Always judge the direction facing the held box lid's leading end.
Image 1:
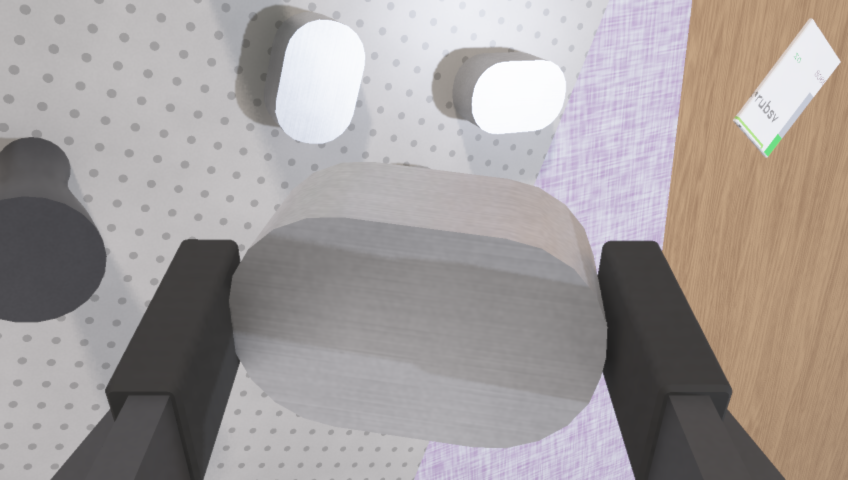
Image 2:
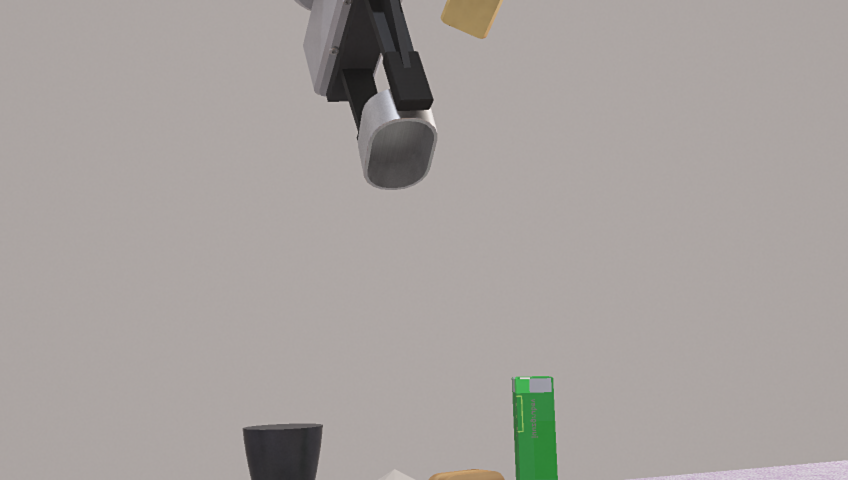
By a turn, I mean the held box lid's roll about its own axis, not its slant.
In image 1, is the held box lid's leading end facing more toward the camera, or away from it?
away
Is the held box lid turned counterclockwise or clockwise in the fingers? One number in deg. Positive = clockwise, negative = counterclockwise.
-5
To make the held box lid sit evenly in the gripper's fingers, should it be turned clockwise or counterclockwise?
clockwise
